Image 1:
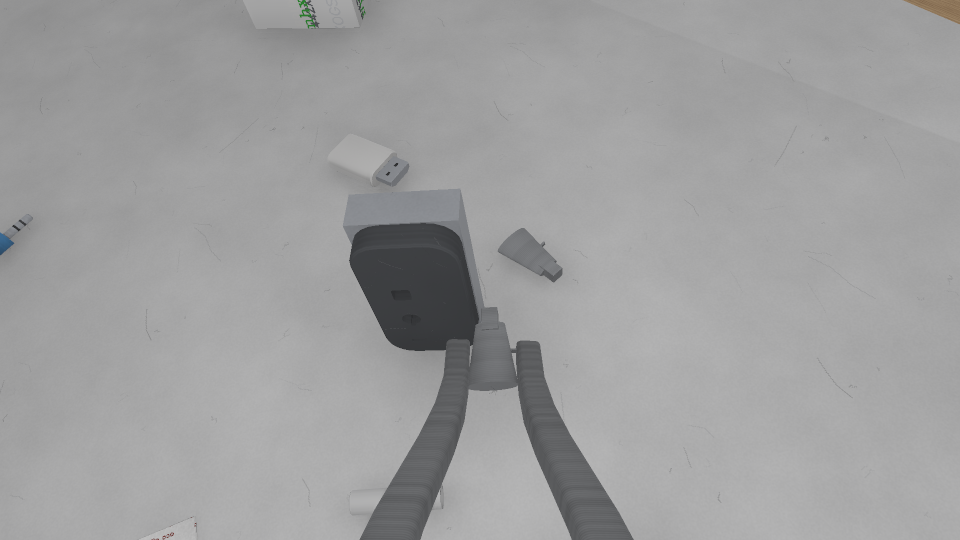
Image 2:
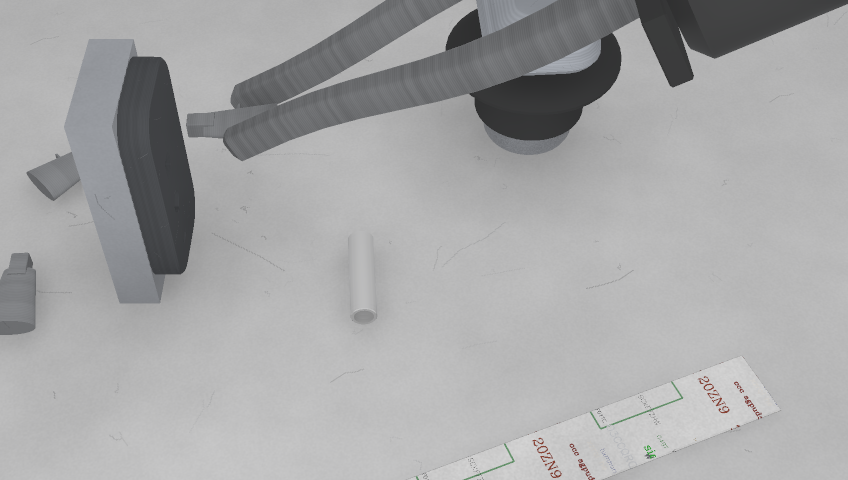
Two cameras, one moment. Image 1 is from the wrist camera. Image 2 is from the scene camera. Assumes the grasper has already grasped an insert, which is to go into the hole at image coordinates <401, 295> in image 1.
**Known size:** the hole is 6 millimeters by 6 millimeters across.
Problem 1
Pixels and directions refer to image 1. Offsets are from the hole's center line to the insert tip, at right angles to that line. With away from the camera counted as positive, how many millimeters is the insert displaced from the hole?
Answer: 5.9 mm
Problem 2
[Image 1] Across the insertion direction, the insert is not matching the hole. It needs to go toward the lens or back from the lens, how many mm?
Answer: Toward the lens, 5.9 mm.
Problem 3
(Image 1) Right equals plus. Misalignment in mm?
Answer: 28.3 mm
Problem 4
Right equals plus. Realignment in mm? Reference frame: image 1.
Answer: -28.3 mm
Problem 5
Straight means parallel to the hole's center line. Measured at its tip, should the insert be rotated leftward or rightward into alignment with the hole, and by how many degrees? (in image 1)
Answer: Rightward, 2.9°
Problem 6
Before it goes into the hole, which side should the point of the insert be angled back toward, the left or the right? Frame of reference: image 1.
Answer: It should be angled back toward the right.
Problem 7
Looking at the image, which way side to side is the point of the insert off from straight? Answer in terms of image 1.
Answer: Left
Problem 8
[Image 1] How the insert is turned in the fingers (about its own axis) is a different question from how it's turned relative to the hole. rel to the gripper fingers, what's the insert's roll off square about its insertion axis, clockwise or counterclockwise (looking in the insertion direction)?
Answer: counterclockwise
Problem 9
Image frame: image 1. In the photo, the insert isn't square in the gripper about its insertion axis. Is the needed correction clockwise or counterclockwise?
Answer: Clockwise
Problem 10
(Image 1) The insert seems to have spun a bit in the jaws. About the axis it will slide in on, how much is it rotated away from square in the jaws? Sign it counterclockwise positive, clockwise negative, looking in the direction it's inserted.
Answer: 6.9°
